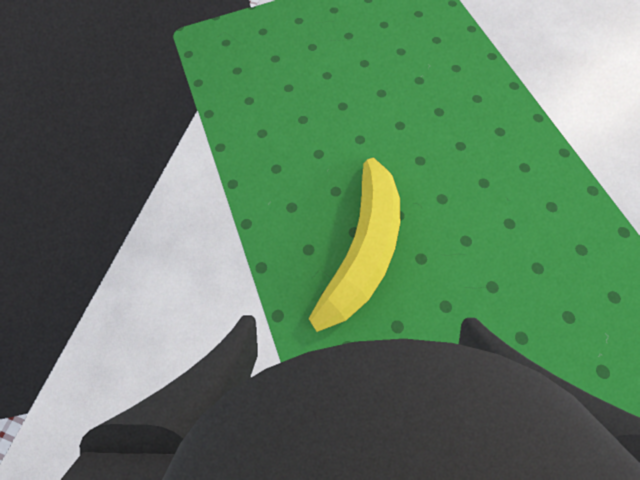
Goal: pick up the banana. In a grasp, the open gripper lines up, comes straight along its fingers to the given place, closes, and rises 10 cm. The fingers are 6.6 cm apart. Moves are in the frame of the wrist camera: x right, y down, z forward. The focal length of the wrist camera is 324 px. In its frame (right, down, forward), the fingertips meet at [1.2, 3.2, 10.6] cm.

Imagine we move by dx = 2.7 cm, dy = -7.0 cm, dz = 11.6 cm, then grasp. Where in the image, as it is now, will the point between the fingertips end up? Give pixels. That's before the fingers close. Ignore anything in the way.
[376, 184]

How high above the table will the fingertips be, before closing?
2.8 cm

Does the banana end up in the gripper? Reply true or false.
false

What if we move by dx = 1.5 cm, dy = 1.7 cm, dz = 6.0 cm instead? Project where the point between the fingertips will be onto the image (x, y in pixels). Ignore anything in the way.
[373, 336]

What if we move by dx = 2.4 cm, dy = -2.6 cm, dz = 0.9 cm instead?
[420, 258]

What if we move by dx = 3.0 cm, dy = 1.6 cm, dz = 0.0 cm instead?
[450, 386]

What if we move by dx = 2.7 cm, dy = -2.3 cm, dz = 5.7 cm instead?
[397, 258]

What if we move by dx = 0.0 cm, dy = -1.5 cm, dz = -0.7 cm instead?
[360, 295]

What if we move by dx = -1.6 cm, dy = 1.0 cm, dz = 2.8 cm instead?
[311, 342]
